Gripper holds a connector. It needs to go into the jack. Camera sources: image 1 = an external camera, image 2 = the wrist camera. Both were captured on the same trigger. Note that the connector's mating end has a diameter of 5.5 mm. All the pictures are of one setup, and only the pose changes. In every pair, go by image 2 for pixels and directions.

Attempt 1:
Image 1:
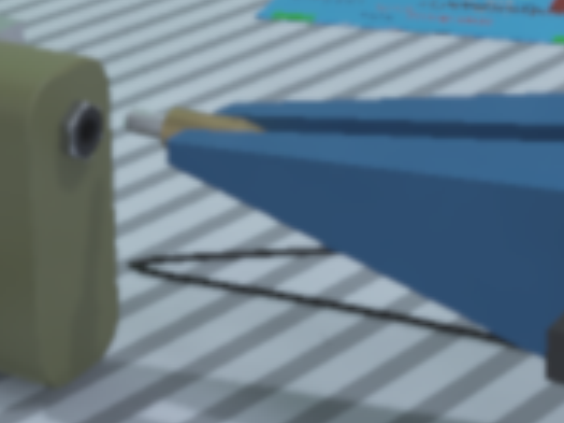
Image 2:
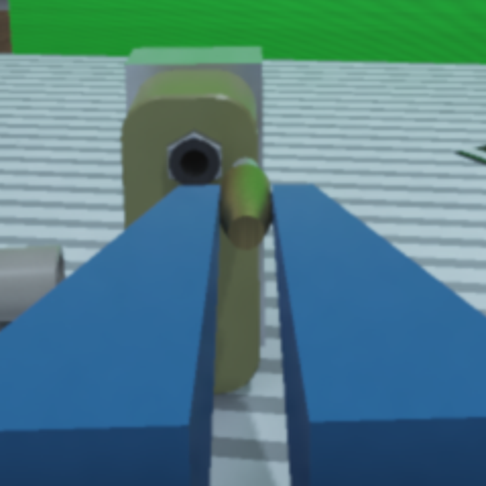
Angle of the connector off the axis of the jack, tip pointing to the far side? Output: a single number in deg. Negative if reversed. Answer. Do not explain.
0
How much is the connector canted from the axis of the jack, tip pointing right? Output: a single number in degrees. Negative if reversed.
0
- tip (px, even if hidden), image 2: [245, 169]
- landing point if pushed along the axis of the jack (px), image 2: [245, 164]

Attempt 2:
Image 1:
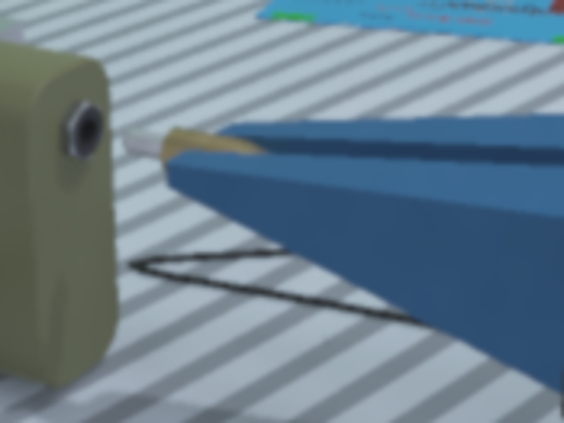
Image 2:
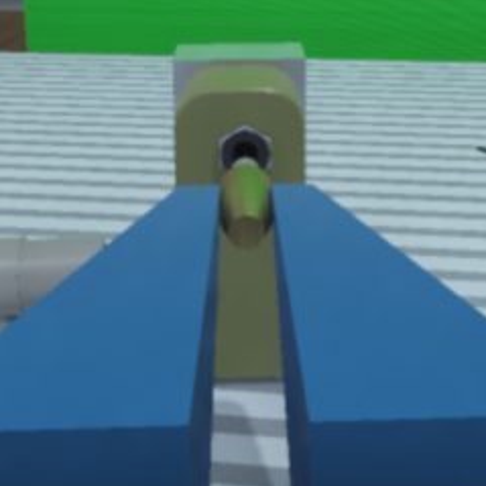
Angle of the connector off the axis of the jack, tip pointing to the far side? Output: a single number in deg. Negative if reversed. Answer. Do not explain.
0
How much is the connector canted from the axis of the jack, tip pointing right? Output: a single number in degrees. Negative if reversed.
0
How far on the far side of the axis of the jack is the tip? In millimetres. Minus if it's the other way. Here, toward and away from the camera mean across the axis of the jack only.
0
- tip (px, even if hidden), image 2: [245, 169]
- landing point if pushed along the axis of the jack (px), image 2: [245, 154]
